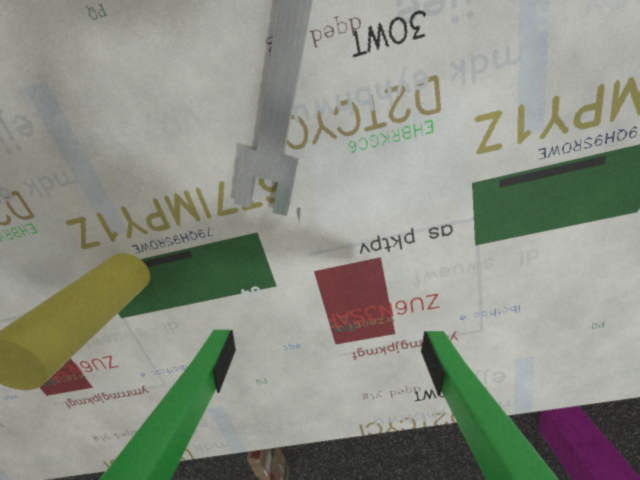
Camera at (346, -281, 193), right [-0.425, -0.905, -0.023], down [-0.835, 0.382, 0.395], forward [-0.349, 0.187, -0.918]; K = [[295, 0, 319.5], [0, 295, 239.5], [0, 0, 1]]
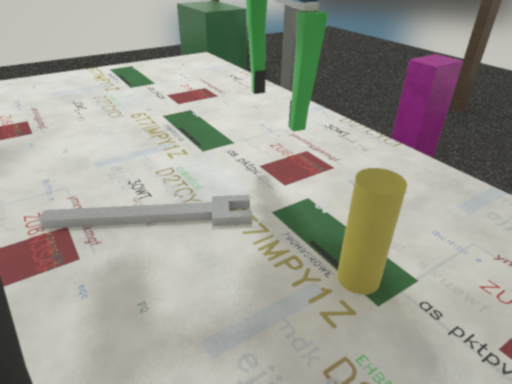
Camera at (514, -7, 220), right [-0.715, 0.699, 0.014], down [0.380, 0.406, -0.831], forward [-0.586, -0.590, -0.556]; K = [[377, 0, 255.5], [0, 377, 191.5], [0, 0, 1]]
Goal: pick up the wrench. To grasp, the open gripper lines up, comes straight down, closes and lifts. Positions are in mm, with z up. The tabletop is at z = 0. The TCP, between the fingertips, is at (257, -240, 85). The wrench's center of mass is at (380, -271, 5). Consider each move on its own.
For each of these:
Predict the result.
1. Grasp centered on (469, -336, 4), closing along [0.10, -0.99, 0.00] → A finger catches its edge, and pushes it aside.
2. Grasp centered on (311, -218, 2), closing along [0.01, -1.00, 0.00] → It swings in the fingers, since they grip too far from its center of mass.
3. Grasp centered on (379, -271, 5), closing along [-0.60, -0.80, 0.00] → It's held firmly, and lifts cleanly.
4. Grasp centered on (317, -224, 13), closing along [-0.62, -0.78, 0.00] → The fingers miss it, and close on air.
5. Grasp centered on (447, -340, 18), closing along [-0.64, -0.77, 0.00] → The fingers miss it, and close on air.
